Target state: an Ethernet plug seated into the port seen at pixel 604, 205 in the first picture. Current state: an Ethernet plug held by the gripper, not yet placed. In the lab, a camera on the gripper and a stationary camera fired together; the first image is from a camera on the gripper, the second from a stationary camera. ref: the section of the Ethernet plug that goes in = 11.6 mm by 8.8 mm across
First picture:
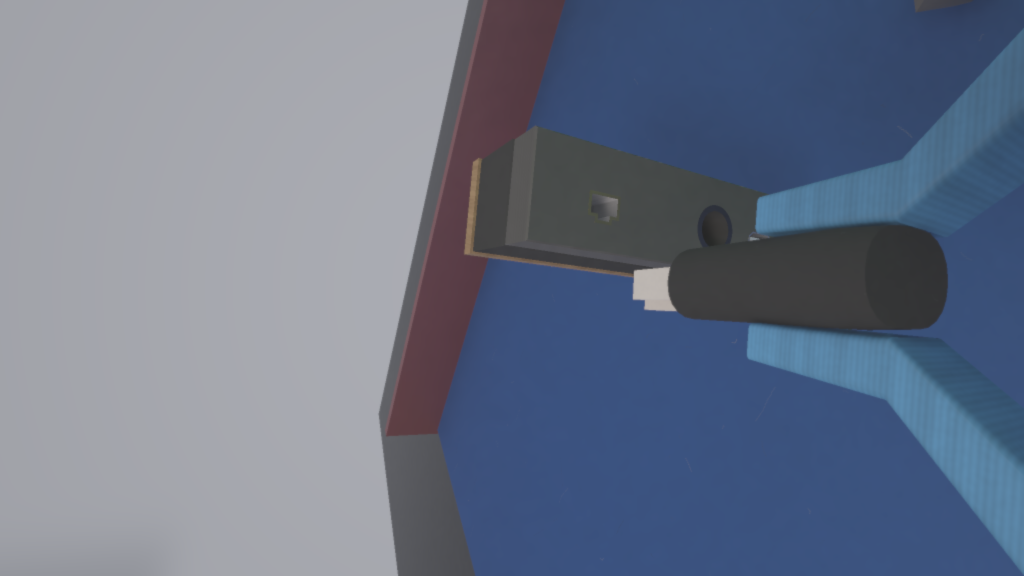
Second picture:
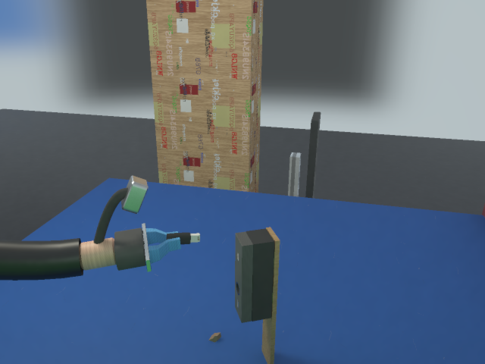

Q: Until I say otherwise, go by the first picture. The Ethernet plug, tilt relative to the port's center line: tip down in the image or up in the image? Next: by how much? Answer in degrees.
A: down, 3°
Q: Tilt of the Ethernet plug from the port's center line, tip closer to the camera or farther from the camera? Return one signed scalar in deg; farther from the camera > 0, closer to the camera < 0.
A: +5
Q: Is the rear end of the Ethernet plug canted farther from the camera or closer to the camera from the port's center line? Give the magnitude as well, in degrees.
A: closer, 5°
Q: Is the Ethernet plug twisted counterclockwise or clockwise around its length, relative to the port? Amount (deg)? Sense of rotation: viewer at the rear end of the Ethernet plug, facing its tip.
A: counterclockwise, 2°
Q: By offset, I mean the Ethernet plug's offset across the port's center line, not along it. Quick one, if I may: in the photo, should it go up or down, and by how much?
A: Up, 24.8 mm
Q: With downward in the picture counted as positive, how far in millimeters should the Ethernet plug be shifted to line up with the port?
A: -24.8 mm
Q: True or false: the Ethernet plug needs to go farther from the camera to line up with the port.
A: True
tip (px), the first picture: (653, 286)
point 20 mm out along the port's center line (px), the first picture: (642, 196)
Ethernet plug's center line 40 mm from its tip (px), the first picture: (830, 280)
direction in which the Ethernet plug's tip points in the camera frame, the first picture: [-0.34, 0.02, 0.94]
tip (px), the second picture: (199, 237)
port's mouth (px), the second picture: (238, 256)
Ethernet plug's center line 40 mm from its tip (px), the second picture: (173, 239)
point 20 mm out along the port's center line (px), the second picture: (225, 258)
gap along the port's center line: 52.6 mm
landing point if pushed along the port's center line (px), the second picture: (232, 233)
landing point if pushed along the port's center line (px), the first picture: (542, 285)
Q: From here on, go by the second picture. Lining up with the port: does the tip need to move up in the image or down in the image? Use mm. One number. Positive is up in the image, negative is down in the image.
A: -36.4
